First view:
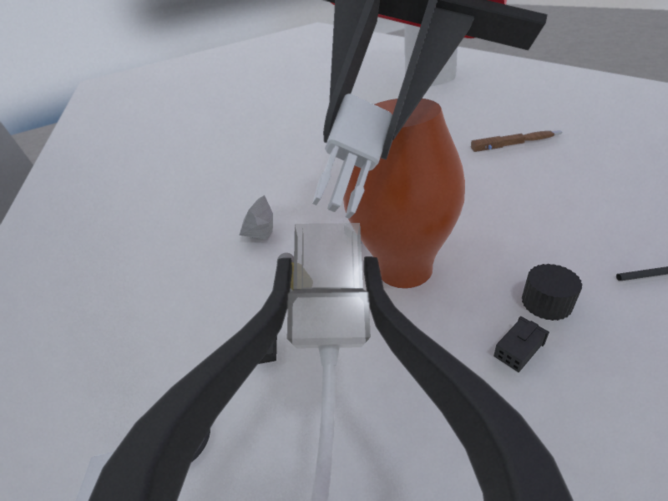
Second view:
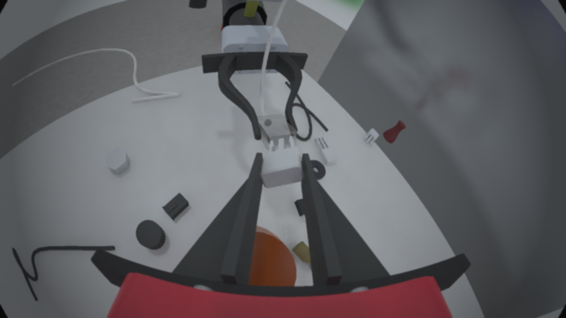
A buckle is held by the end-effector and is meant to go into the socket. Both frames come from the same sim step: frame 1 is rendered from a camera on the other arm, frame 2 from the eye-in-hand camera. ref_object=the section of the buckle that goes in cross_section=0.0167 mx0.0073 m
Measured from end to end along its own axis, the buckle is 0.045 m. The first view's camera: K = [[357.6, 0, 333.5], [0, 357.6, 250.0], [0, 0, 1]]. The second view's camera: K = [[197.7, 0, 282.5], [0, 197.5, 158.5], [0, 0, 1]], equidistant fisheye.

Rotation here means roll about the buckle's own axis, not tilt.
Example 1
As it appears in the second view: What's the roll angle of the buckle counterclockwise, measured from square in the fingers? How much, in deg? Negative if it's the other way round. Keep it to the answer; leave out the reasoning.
15
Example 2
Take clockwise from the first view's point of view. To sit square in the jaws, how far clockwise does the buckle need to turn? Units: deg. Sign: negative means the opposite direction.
-15
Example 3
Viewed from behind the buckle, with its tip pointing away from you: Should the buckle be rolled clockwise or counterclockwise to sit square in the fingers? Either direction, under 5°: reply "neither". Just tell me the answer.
clockwise
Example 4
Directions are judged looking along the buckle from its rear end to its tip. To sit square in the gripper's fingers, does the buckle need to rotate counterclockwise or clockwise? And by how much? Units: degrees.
clockwise, 15°
